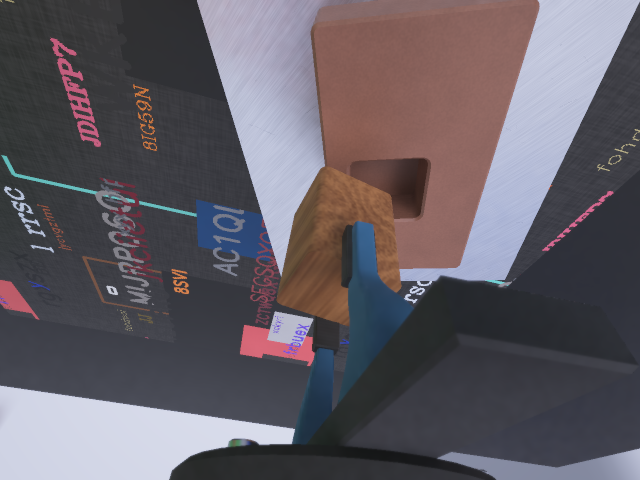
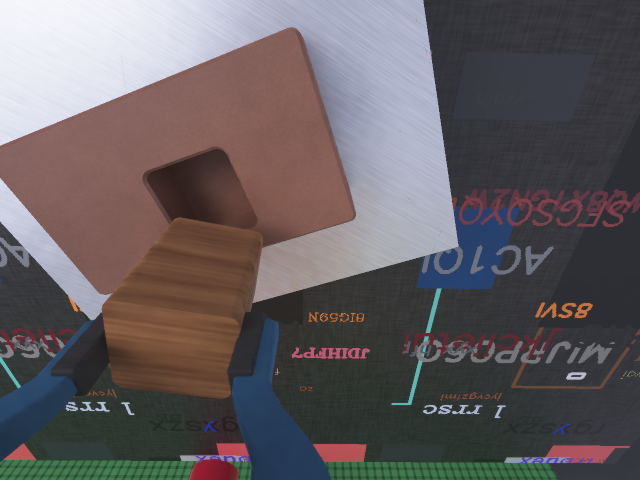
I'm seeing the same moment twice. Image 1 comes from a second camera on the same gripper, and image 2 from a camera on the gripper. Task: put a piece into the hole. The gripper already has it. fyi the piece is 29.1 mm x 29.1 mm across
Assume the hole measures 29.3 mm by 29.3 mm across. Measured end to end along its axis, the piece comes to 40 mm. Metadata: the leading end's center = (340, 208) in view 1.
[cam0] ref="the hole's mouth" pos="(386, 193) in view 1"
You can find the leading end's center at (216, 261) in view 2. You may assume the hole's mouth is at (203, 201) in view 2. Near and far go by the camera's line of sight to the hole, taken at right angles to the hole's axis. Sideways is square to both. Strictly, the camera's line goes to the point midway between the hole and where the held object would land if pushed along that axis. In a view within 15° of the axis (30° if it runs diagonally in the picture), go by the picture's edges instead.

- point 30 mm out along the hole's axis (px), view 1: (393, 247)
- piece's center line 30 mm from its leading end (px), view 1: (337, 269)
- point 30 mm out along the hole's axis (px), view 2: (167, 246)
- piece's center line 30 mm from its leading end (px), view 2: (186, 325)
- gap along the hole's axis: 10.0 mm
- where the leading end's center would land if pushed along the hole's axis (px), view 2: (223, 246)
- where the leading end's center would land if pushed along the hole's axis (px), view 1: (341, 192)
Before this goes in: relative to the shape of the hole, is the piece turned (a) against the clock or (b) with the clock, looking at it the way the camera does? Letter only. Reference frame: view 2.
b
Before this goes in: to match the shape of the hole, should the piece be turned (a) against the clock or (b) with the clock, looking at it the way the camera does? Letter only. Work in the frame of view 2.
a
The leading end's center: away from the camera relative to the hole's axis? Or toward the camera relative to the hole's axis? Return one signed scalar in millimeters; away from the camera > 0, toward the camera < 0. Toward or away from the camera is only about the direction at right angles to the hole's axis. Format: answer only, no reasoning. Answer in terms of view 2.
11.8
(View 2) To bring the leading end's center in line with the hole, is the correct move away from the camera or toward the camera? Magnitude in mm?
toward, 11.8 mm
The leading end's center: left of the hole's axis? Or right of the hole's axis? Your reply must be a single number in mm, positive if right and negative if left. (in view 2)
14.0
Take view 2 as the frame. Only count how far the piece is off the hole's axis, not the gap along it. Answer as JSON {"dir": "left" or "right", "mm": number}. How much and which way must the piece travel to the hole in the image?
{"dir": "left", "mm": 14.0}
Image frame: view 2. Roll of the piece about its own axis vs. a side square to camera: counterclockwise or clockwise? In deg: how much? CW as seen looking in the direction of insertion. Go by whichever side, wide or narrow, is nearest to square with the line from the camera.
counterclockwise, 16 degrees
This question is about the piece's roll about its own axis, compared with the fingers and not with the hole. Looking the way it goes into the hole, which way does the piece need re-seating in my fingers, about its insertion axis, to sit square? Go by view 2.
Counterclockwise
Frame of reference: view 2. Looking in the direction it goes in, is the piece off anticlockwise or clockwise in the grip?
clockwise
